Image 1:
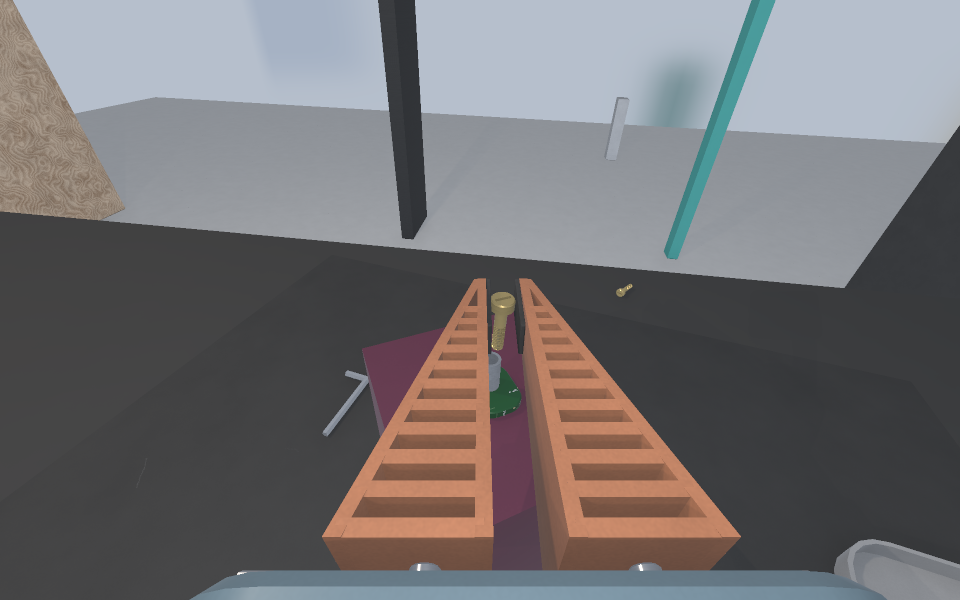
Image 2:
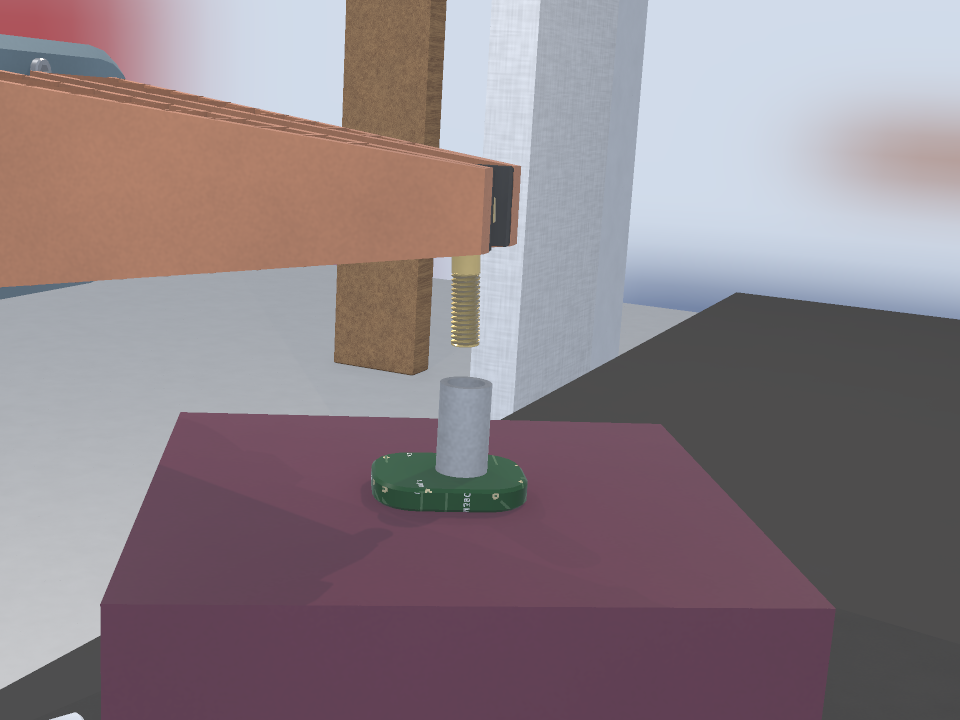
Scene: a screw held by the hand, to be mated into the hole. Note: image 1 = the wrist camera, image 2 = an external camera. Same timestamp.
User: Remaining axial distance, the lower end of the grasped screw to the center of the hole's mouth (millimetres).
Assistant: 7.1 mm
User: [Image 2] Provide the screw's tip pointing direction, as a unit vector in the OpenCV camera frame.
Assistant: [-0.01, 0.97, 0.24]
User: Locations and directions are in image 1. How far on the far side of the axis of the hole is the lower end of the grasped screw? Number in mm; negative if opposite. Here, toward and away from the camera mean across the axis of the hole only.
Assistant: 0.3
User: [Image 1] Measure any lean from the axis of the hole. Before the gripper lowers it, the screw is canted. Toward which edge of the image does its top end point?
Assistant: Right
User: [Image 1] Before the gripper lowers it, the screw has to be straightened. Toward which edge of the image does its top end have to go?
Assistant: Left
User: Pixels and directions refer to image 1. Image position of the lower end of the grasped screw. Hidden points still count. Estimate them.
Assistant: (497, 346)
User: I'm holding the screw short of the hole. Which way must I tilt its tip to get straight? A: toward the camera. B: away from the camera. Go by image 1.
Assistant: A
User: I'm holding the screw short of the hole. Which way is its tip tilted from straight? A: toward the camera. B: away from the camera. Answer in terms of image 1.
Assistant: B
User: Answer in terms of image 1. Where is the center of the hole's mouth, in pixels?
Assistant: (490, 358)
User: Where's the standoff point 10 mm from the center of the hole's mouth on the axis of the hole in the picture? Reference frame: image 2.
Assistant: (469, 325)
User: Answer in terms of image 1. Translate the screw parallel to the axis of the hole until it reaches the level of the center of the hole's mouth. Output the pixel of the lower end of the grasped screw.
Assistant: (496, 358)
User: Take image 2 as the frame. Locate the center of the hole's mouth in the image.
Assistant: (466, 382)
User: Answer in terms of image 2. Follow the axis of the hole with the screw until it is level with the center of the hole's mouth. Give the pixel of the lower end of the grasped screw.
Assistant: (462, 385)
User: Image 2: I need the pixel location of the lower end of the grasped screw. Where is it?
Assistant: (465, 344)
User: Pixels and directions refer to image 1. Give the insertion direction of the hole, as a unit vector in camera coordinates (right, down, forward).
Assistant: [-0.03, 0.81, 0.59]
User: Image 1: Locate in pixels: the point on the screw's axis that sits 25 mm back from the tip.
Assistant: (503, 298)
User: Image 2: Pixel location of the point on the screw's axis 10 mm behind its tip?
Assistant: (465, 286)
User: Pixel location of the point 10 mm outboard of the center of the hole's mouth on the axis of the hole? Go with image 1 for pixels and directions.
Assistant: (491, 341)
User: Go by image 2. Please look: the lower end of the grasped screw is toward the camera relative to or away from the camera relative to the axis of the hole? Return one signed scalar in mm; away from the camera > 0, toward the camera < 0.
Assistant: -2.3
